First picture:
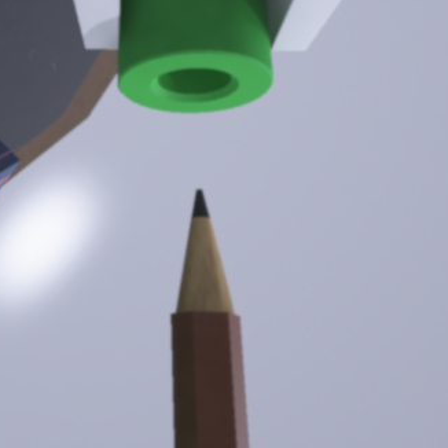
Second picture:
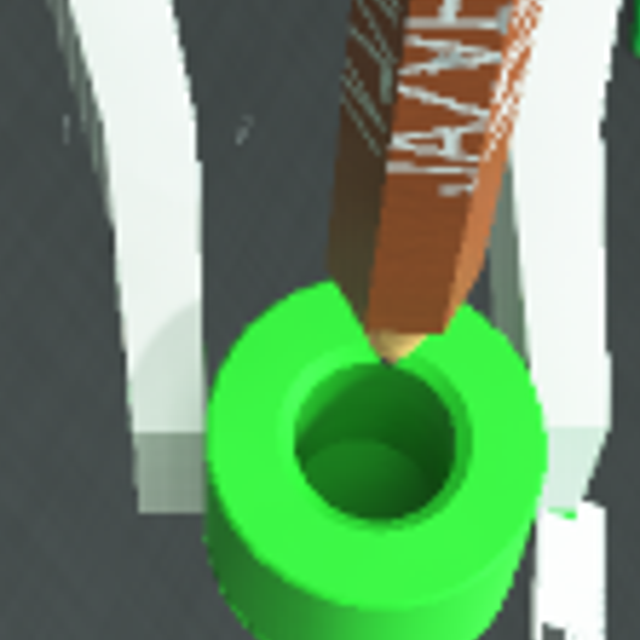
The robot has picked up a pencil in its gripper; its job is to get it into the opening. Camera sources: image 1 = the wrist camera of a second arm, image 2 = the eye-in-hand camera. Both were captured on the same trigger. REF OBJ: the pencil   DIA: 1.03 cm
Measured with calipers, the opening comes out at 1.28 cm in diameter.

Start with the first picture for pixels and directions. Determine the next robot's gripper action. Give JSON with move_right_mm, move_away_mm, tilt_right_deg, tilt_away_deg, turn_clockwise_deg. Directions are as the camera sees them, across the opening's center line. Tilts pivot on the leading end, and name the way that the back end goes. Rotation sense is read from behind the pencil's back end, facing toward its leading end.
{"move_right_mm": 0.0, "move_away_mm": 0.0, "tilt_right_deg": 0, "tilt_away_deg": 0, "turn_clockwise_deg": 0}
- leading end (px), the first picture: (199, 189)
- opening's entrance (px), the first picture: (194, 86)
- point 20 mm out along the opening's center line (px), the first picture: (199, 201)
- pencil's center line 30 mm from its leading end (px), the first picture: (209, 401)
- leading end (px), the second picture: (387, 360)
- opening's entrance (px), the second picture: (375, 435)
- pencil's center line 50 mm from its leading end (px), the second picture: (434, 76)
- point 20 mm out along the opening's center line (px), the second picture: (389, 351)
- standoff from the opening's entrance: 18 mm
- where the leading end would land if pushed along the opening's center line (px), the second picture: (375, 435)
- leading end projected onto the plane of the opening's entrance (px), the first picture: (194, 86)
